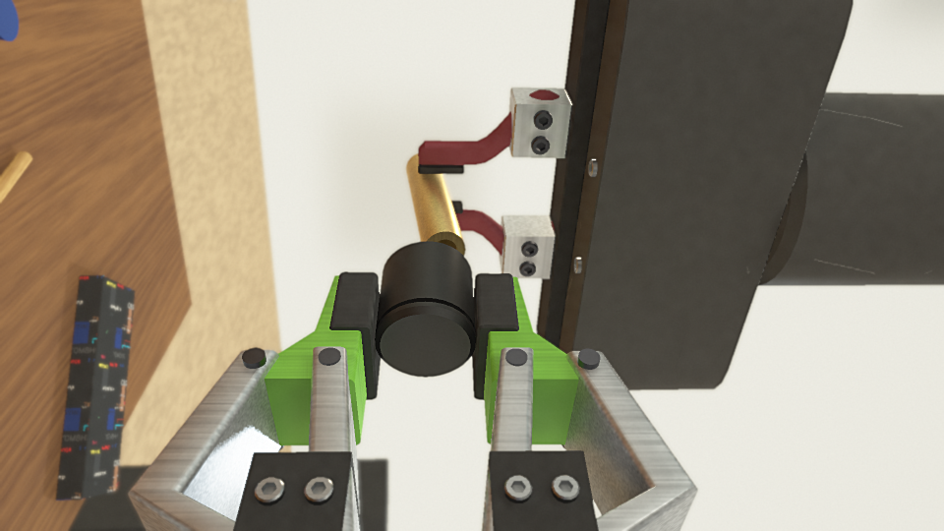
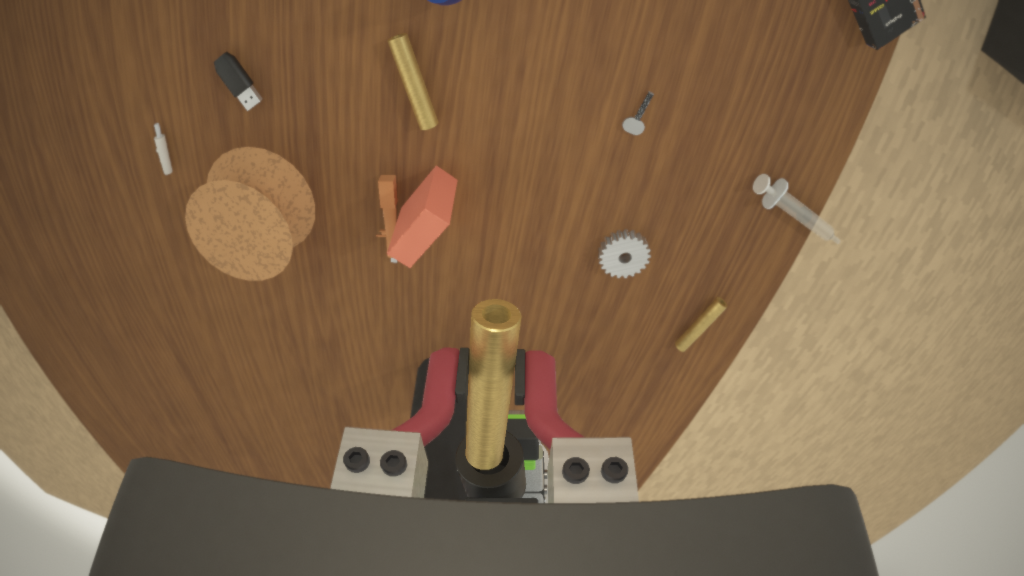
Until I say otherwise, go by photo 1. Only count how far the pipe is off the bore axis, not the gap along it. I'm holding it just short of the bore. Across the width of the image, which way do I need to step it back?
To the left.
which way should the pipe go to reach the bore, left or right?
left
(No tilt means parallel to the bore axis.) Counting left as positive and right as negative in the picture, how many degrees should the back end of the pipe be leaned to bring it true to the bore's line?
-7.1°
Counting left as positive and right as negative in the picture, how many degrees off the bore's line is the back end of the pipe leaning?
7.1°
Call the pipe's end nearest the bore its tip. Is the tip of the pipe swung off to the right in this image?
Yes.
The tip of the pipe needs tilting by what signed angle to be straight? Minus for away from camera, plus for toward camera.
-8.5°
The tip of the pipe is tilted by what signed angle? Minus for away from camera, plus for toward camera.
+8.5°
